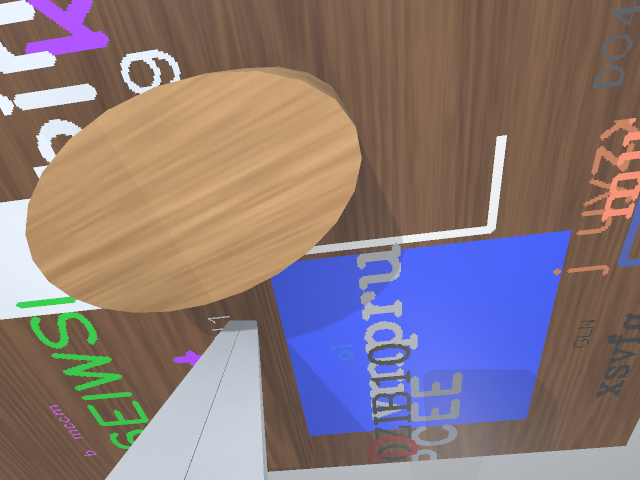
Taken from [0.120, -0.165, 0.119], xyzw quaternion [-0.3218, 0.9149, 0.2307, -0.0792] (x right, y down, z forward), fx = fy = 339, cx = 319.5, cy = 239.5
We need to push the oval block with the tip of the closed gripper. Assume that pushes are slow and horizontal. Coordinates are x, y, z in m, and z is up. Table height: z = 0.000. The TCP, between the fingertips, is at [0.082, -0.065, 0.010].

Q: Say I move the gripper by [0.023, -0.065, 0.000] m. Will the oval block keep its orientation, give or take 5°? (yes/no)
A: no
